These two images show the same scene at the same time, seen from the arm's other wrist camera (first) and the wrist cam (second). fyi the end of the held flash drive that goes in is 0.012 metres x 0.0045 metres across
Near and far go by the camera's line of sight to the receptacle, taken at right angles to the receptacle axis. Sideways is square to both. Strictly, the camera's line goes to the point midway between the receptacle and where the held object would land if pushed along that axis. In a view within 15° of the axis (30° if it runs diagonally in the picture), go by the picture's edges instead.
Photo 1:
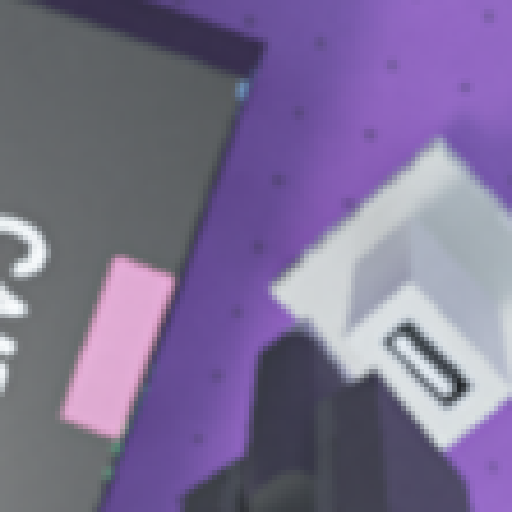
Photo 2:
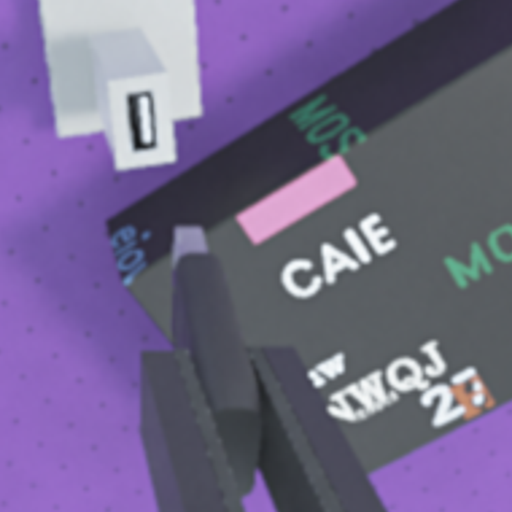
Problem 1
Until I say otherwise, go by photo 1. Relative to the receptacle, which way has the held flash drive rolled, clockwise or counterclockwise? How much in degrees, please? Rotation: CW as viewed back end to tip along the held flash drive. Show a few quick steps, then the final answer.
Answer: Across its tip, its midline runs from (307, 379) to (339, 356)
Matched to the receptacle, that would run from (308, 381) to (338, 354)
So it's rolled about 7° clockwise
=> Clockwise, 7°
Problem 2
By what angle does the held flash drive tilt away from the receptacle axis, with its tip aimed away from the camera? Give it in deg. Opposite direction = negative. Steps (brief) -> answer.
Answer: If it were straight, the held flash drive would be seen about 23° from end-on
It's seen about 19° from end-on
Its back end leans 23 - 19 = 4° towards the camera, so its tip points away from the camera
=> +4
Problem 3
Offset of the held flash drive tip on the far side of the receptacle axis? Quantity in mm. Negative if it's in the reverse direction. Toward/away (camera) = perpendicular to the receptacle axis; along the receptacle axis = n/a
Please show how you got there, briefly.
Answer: Photo 1: tip at (323, 368), receptacle at (427, 364)
Photo 2: tip at (186, 255), receptacle at (142, 121)
Let g be the gap along the axis, d the offset away from photo 1's camera, and s the offset to the right in photo 1
s ≈ -12.4 mm
In photo 1 it looks 0.6 mm out along the axis: 0.38 g + 0.92 d + 0.08 s = 0.6
In photo 2 it looks 24.8 mm out along the axis: 0.43 g - 0.41 d - 0.8 s = 24.8
Solving: g = 26.0 mm, d = -9.0 mm
=> -9.0
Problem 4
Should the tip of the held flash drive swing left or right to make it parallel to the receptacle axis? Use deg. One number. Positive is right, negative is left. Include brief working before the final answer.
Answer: Tip at (323, 368)
10 mm back along its center line: (323, 399)
If it were straight, that would be at (317, 405)
The difference has a component of 6.0 px right
At about 9.55 px/mm, that's 6.0 / 9.55 = 0.6 mm
Its back end leans asin(0.6 / 10) = 3° that way, so its tip points left
=> +3
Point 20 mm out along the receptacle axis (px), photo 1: (429, 431)
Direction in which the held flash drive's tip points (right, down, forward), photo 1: [0.08, -0.11, 0.99]
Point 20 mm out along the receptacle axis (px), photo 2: (161, 166)
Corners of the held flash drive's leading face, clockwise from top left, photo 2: (175, 226), (201, 226), (197, 284), (172, 283)
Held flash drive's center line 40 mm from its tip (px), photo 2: (223, 417)
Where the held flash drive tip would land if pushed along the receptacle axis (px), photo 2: (158, 187)
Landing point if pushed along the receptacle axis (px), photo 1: (335, 289)
